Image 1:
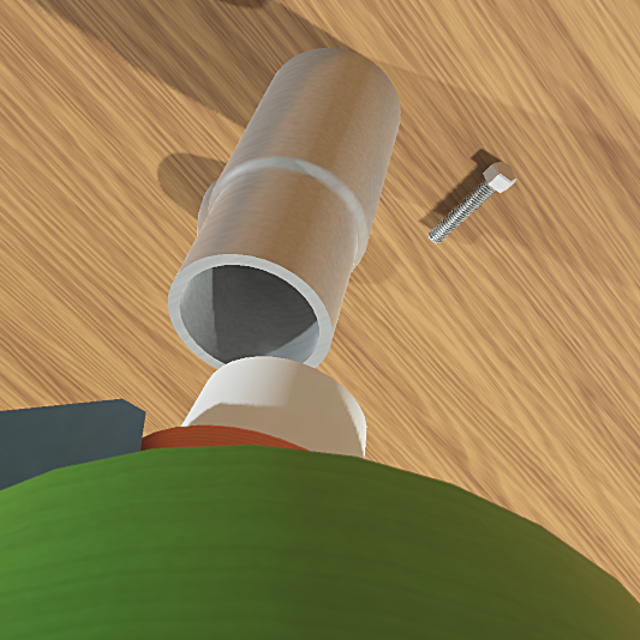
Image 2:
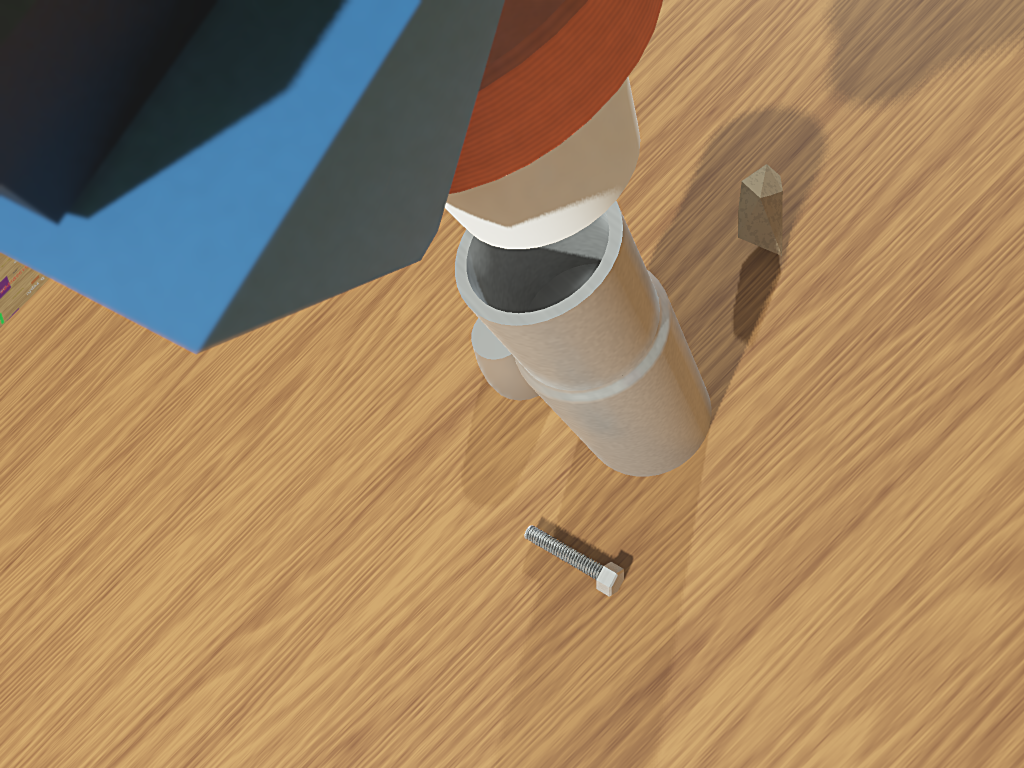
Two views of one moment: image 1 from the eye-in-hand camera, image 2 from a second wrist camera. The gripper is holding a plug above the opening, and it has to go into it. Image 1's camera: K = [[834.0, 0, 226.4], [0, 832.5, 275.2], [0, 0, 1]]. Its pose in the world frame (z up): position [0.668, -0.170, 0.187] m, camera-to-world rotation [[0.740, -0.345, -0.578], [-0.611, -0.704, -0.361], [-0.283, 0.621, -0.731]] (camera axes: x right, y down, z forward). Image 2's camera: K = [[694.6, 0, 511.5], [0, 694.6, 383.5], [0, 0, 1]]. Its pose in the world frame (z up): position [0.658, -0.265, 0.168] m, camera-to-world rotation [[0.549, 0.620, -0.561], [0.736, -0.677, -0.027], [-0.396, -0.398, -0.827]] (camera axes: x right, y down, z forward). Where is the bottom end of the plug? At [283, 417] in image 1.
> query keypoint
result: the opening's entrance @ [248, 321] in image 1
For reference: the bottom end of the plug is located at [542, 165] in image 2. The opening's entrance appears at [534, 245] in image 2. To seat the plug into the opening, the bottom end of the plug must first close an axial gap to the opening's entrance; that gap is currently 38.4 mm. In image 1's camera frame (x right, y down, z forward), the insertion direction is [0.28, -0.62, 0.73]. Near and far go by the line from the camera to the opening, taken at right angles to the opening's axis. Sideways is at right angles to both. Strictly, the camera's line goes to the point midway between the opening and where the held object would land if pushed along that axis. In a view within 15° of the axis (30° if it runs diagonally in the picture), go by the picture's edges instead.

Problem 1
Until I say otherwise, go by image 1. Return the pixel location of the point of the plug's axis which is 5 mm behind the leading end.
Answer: [275, 439]
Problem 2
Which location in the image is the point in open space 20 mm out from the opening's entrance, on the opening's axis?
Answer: [222, 386]
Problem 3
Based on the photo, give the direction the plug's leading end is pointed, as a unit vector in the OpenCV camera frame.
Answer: [0.28, -0.62, 0.73]
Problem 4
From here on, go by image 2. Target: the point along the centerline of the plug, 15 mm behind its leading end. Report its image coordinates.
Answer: [499, 86]
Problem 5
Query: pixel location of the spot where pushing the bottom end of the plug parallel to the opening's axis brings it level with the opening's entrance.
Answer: [615, 298]
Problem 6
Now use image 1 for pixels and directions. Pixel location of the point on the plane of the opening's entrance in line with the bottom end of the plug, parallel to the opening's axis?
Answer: [327, 276]
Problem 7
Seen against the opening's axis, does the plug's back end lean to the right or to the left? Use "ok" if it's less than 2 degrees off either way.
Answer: ok
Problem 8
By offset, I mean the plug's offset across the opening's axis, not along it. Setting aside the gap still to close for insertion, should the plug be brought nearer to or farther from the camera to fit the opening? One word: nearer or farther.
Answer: farther
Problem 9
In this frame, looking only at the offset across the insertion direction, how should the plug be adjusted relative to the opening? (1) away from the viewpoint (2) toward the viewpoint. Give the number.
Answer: 1
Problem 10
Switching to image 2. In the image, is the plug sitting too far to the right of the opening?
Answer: Yes
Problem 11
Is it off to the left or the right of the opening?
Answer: right
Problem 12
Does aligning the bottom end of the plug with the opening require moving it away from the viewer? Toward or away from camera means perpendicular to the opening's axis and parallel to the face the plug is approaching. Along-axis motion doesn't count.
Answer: yes
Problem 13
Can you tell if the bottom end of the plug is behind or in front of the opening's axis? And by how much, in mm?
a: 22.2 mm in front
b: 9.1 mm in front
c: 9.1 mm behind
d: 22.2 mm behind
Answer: a
